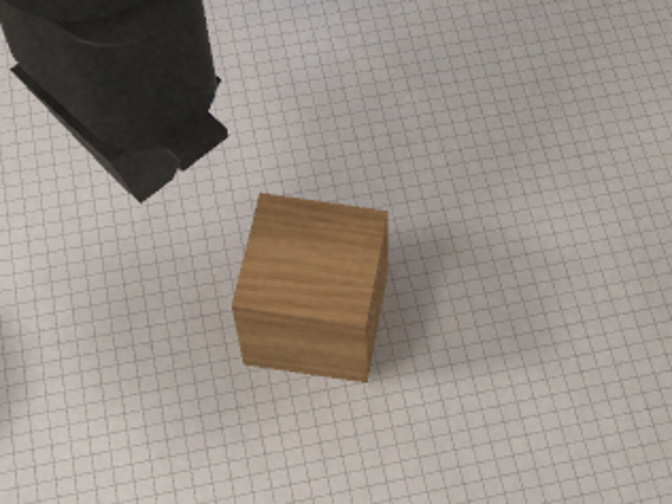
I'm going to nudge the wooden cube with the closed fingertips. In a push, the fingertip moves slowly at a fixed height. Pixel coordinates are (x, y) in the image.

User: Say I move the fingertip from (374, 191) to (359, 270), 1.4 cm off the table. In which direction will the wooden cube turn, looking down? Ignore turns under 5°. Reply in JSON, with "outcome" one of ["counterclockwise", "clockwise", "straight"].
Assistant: {"outcome": "clockwise"}
